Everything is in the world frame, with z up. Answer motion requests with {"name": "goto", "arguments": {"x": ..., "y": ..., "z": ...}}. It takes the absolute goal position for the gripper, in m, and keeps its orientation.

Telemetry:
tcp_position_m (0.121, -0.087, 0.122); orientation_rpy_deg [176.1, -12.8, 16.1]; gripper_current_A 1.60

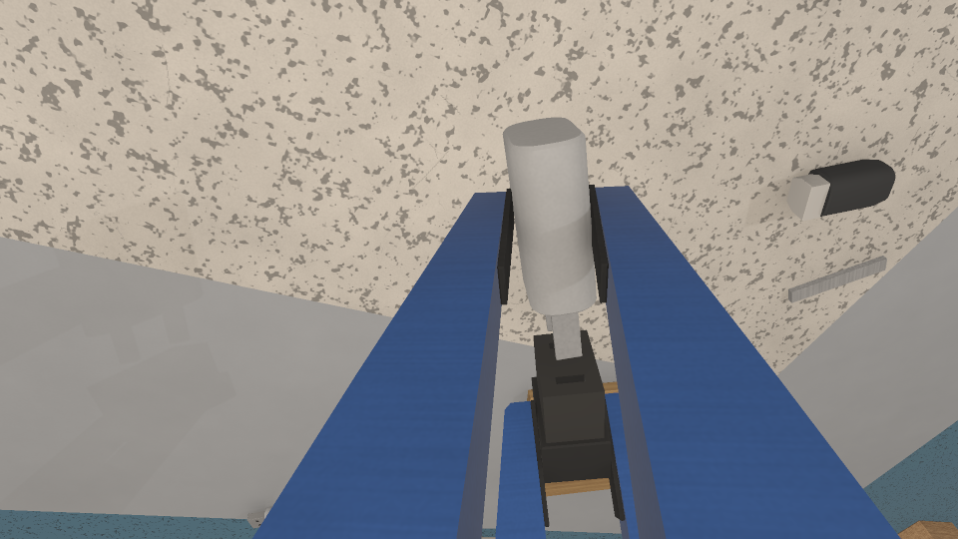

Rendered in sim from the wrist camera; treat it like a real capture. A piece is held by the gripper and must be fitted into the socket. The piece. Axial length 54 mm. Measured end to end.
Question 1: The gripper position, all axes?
(0.121, -0.087, 0.122)
